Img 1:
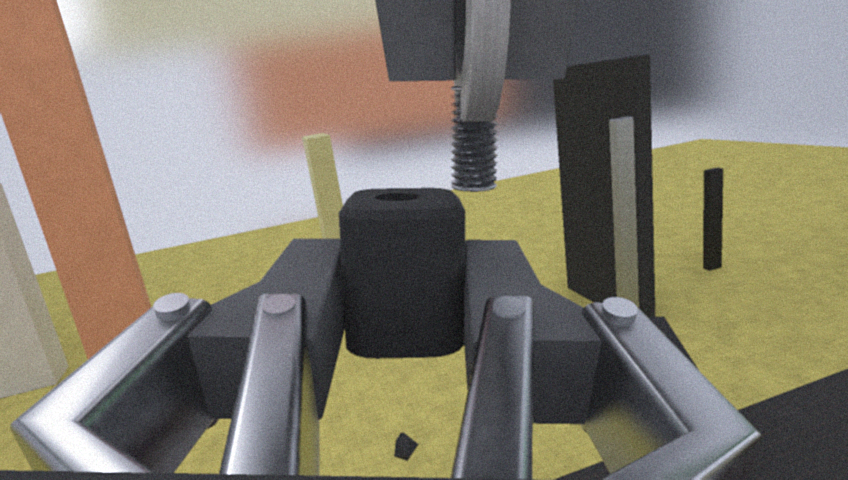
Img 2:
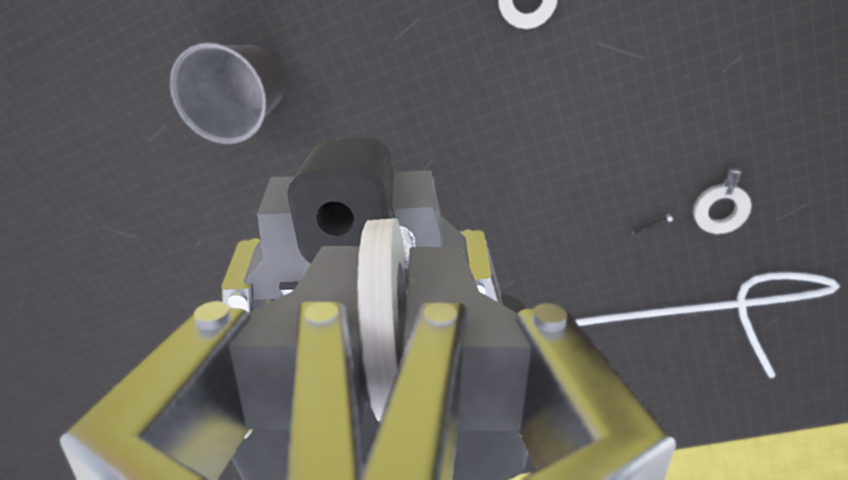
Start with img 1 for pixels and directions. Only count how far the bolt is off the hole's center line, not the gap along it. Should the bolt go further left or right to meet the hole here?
left
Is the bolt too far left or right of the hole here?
right
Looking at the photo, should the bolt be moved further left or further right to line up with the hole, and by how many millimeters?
Further left, 13 mm
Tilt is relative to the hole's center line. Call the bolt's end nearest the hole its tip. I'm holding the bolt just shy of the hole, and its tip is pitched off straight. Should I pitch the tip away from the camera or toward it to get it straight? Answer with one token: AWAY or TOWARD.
TOWARD
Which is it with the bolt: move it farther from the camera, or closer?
Move it farther from the camera, 5 mm.
